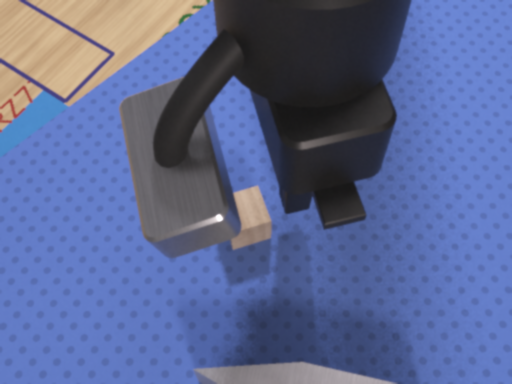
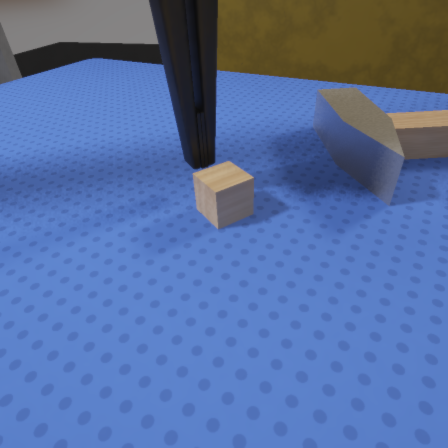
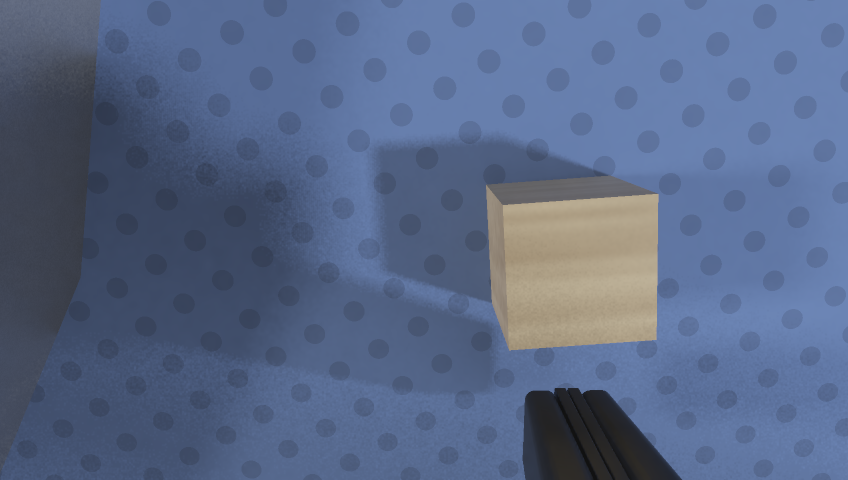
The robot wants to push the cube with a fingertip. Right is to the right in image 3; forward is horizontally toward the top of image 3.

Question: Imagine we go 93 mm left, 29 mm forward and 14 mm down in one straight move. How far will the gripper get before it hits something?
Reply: About 90 mm
